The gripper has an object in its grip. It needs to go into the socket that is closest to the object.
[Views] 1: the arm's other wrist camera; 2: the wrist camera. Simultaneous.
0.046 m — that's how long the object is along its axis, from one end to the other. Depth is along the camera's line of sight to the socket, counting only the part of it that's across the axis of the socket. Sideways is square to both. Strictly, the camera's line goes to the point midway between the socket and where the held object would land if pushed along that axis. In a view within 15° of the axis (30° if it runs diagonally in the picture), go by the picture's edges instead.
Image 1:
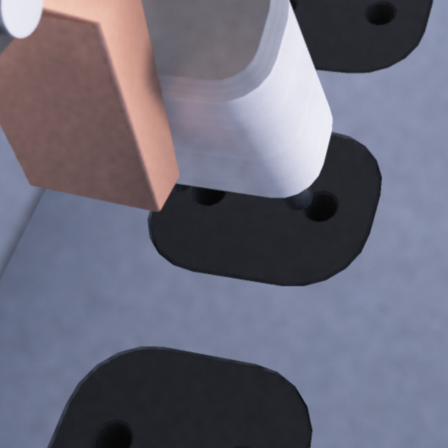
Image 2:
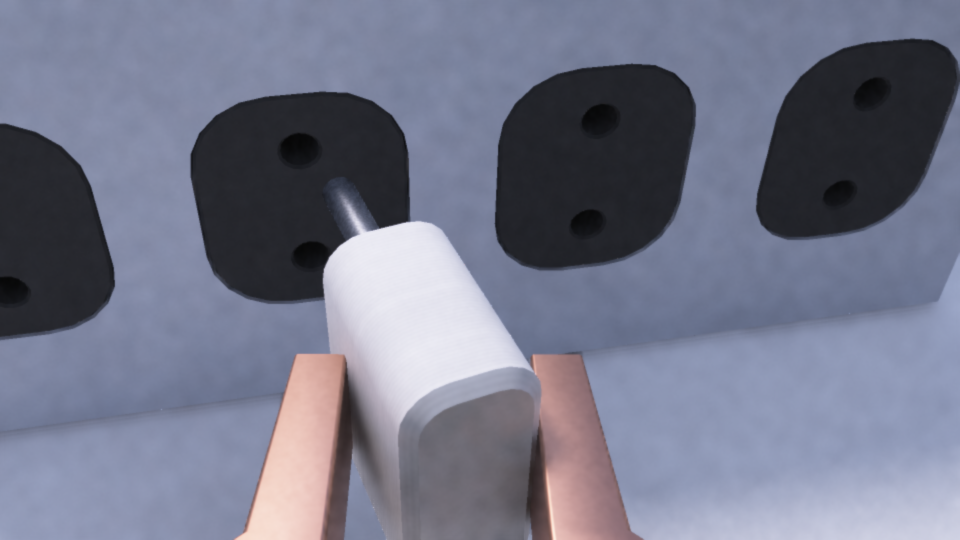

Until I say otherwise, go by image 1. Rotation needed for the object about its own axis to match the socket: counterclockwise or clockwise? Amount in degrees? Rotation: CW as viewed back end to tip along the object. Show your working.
Across its tip, its midline runs from (235, 201) to (242, 176)
Matched to the socket, that would run from (235, 201) to (242, 176)
So it's rolled about 0°
Answer: 0°

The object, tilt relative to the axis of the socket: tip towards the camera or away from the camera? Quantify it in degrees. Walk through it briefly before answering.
If it were straight, the object would be seen about 37° from end-on
It's seen about 28° from end-on
Its back end leans 37 - 28 = 9° towards the camera, so its tip points away from the camera
Answer: away, 9°

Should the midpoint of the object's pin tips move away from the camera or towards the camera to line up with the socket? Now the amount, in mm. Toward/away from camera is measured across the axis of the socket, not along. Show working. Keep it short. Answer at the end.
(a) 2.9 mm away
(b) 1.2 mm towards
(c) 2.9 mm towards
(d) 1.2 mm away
Image 1: tip at (239, 189), socket at (264, 198)
Image 2: tip at (342, 245), socket at (306, 206)
Let g be the gap along the axis, d the offset away from image 1's camera, and s the offset to the right in image 1
s ≈ -3.0 mm
In image 1 it looks 2.7 mm out along the axis: 0.59 g + 0.81 d + 0.01 s = 2.7
In image 2 it looks 4.1 mm across the axis (right is positive): -0.83 d - 0.56 s = 4.1
Solving: g = 8.6 mm, d = -2.9 mm
Answer: a
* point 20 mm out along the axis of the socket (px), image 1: (233, 120)
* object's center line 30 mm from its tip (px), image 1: (170, 91)
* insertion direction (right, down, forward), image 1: [0.13, 0.52, 0.84]
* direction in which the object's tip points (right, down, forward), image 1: [0.15, 0.34, 0.93]
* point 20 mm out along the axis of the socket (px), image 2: (319, 301)
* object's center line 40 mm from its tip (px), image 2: (452, 457)
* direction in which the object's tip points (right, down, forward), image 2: [-0.40, -0.60, 0.69]
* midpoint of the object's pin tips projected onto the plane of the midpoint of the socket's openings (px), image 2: (335, 207)
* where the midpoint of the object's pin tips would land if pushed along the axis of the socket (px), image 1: (252, 219)

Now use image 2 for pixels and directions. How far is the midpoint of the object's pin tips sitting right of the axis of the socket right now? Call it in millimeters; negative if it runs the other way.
4.1

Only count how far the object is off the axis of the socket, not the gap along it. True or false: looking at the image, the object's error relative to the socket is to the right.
True
